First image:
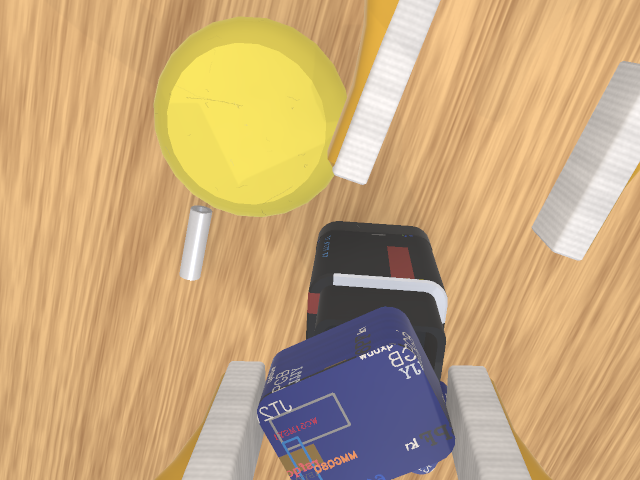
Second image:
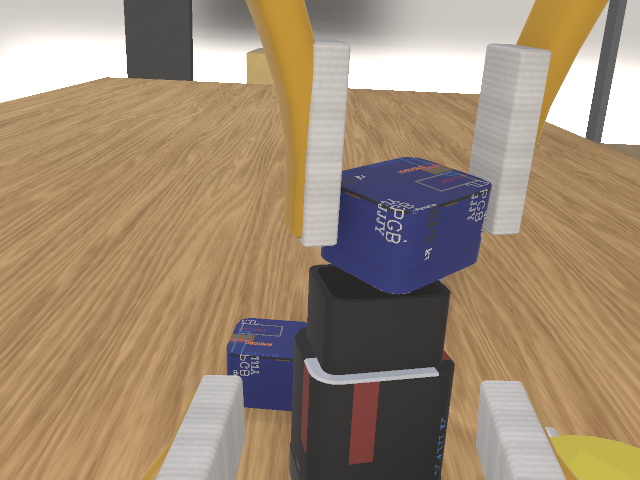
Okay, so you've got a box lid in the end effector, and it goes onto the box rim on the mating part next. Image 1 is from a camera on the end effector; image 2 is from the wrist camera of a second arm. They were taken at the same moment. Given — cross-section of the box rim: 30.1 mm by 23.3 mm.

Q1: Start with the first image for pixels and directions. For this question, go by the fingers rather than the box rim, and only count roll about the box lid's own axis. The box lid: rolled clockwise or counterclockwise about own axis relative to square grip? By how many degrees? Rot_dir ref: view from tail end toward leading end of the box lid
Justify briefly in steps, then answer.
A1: Across its leading end, its midline runs from (290, 405) to (423, 350)
Square in the fingers, that would run from (282, 376) to (430, 380)
So it's rolled about 26° counterclockwise
Answer: 26° counterclockwise

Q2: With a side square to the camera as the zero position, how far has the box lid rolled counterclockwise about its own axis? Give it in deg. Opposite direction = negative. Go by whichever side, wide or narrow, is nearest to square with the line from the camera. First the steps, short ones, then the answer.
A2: Across its leading end, its midline runs from (290, 405) to (423, 350)
Square to the camera, that would run from (282, 377) to (430, 379)
So it's rolled about 26° counterclockwise
Answer: 26

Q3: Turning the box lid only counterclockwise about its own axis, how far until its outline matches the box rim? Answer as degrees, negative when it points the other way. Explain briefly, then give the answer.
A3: Across its leading end, its midline runs from (290, 405) to (423, 350)
Matched to the box rim, that would run from (282, 372) to (429, 384)
So it's rolled about 30° counterclockwise
Answer: -30

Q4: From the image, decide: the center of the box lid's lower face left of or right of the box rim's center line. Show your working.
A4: Leading end at (355, 378), box rim at (376, 367)
Gap along the axis ≈ 5.8 mm
Pushed straight on, it lands at (355, 364)
Its miss has a component of 21.2 px left
Scale that way ≈ 4.29 px/mm
Offset = 21.2 / 4.29 = 4.9 mm
Answer: Left

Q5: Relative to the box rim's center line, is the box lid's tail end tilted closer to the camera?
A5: Yes

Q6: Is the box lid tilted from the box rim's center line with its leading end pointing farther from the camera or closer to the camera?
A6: Farther

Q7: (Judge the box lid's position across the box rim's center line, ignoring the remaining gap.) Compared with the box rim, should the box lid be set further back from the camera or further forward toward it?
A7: Further back

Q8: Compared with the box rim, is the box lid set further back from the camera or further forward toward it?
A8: Further forward
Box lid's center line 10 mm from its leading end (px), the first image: (355, 402)
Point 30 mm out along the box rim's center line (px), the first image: (382, 458)
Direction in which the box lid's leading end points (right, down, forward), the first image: [0.06, -0.25, 0.97]
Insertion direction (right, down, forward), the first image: [0.06, -0.35, 0.93]
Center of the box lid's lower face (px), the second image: (399, 257)
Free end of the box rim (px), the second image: (377, 279)
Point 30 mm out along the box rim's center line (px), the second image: (387, 157)
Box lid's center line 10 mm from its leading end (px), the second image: (405, 218)
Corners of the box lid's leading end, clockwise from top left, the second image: (311, 254), (402, 223), (485, 259), (395, 299)
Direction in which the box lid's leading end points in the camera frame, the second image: [-0.07, 0.91, 0.41]
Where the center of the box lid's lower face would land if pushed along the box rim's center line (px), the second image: (397, 279)
